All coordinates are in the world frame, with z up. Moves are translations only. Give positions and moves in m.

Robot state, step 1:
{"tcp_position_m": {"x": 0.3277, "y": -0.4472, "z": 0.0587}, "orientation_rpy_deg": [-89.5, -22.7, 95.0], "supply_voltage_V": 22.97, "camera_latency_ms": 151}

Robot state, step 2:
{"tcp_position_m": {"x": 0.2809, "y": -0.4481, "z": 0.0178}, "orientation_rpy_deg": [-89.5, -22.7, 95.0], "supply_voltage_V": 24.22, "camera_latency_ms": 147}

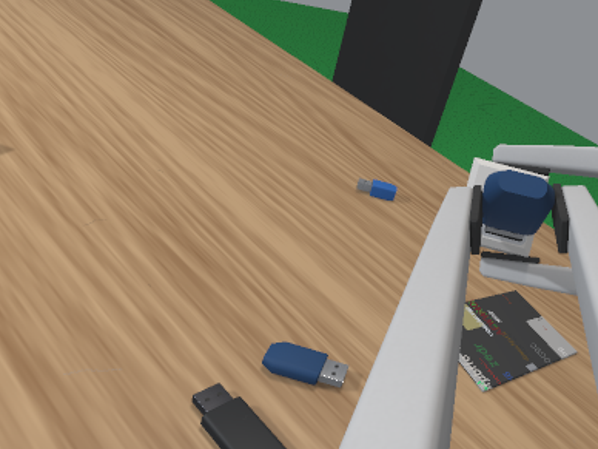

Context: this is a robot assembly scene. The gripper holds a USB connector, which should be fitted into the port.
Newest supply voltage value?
24.22 V
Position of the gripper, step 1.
{"x": 0.3277, "y": -0.4472, "z": 0.0587}
